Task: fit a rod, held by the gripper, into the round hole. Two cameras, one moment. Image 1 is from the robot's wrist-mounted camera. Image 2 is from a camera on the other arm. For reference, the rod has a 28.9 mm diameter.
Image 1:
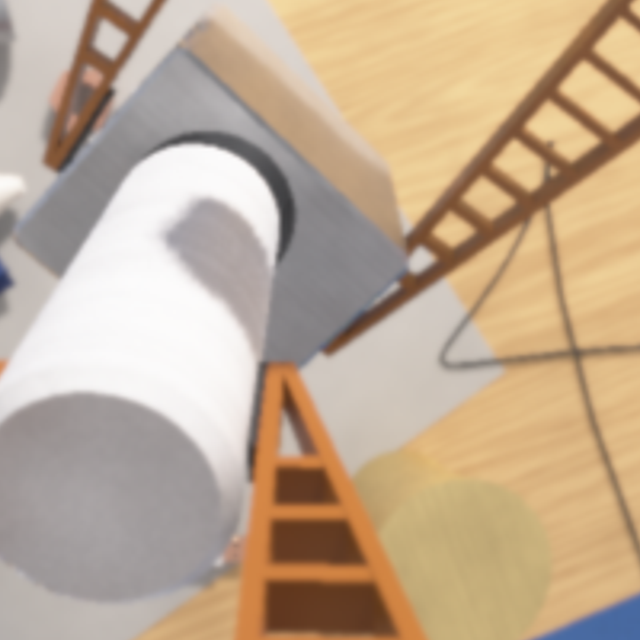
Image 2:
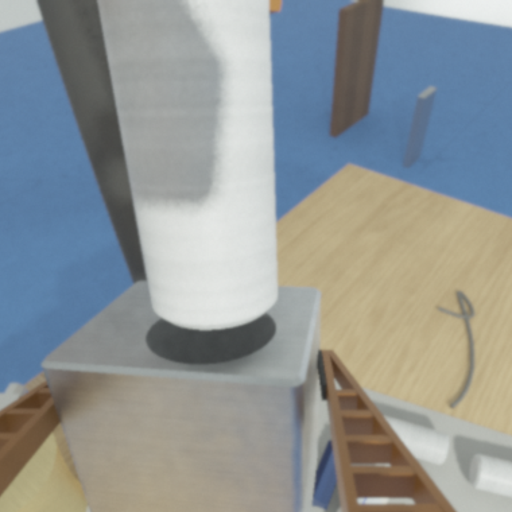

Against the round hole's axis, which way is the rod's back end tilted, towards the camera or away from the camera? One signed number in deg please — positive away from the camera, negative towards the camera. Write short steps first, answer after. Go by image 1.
Tip at (197, 222)
50 mm back along its center line: (151, 348)
If it were straight, that would be at (152, 345)
The difference has a component of 2.4 px away from the camera
At about 6.84 px/mm, that's 2.4 / 6.84 = 0.4 mm
Its back end leans asin(0.4 / 50) = 0° that way
So: 0
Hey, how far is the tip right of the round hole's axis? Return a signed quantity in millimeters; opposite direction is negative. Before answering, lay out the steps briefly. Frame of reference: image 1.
Tip at (197, 222), round hole at (209, 215)
Gap along the axis ≈ 6.4 mm
Pushed straight in, it lands at (201, 211)
Its miss has a component of 9.2 px left
Scale that way ≈ 5.54 px/mm
Offset = 9.2 / 5.54 = 1.7 mm
So: -1.7
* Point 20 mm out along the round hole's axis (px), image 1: (196, 253)
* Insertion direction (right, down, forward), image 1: [0.04, -0.39, 0.92]
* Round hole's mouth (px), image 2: (212, 329)
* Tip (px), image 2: (216, 304)
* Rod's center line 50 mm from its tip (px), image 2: (190, 54)
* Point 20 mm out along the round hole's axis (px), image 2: (203, 249)
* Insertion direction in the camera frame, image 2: [0.02, 0.88, 0.47]
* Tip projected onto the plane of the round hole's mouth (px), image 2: (219, 328)
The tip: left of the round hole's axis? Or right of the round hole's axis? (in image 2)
Right
